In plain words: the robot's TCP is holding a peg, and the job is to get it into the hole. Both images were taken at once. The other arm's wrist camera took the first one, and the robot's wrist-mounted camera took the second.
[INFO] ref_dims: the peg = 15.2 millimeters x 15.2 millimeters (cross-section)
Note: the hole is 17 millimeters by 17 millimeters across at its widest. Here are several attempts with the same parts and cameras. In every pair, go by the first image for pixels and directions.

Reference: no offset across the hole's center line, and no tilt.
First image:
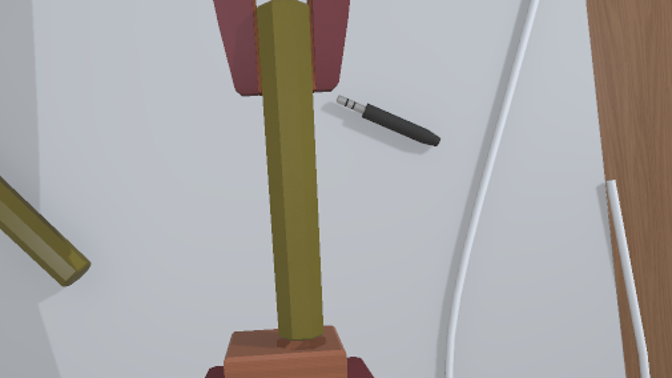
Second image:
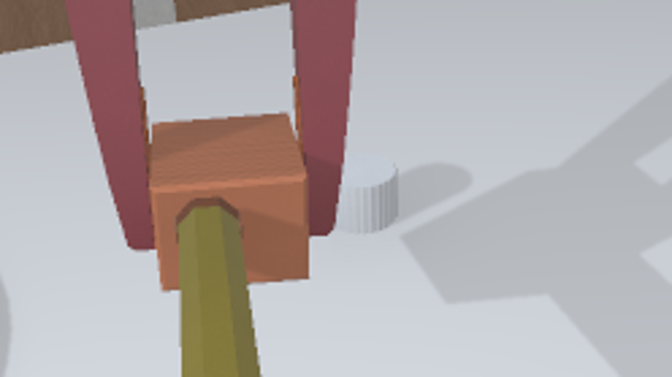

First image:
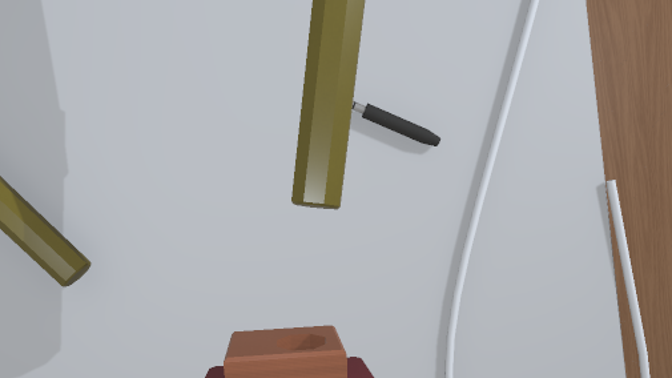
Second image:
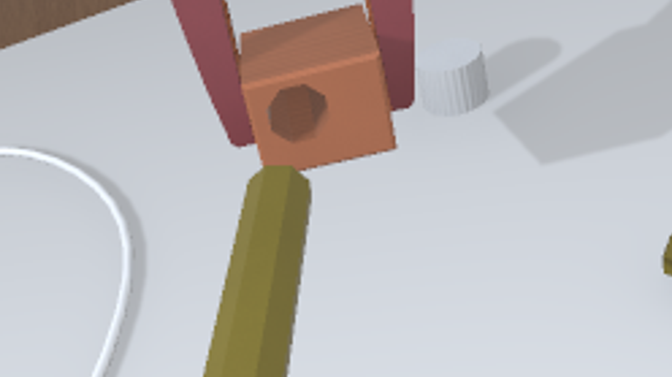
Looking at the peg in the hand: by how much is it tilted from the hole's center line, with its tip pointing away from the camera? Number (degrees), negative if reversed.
-5
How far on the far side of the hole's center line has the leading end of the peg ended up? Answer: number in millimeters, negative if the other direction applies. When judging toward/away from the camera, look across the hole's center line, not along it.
-1.0
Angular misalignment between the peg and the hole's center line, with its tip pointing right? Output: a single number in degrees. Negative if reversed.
-9
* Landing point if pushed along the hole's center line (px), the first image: [322, 341]
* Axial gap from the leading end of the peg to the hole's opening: 45.4 mm
